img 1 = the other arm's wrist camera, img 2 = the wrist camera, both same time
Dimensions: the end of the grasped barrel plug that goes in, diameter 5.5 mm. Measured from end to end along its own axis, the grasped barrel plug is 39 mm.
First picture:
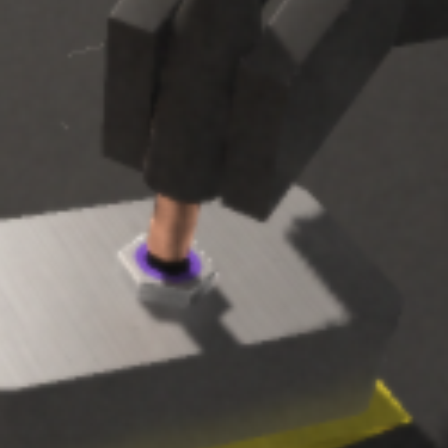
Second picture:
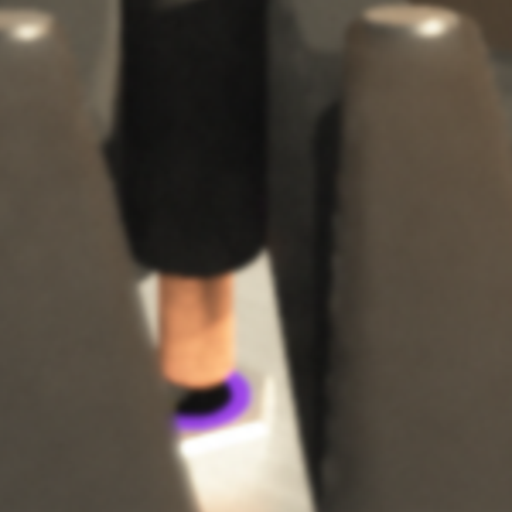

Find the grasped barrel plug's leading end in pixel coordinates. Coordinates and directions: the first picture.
(167, 251)
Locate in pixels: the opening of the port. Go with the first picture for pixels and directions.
(168, 261)
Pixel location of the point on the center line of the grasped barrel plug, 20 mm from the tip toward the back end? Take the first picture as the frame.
(197, 116)
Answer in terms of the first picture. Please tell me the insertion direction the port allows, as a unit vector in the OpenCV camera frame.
[-0.14, 0.82, 0.55]
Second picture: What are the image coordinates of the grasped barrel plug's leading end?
(196, 372)
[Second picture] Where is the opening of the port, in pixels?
(192, 394)
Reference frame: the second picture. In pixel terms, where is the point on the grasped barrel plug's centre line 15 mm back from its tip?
(195, 191)
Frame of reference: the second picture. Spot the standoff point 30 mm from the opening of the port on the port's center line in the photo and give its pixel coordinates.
(190, 20)
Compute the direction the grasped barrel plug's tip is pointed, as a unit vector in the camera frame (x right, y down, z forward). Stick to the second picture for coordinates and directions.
[0.02, 0.92, 0.39]
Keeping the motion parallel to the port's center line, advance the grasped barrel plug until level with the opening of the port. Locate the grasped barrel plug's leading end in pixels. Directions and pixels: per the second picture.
(196, 391)
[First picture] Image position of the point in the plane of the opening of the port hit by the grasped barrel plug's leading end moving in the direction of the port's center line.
(164, 261)
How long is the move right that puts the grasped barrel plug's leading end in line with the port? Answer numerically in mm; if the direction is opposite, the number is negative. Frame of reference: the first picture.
0
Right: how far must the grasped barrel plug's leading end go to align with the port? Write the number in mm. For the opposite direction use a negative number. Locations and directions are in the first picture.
0
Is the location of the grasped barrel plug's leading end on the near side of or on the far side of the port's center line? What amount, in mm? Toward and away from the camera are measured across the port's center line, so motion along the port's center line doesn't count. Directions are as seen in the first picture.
0 mm
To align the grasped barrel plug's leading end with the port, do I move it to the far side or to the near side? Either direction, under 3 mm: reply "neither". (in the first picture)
neither
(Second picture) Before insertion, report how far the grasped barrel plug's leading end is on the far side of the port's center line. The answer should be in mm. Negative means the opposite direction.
0
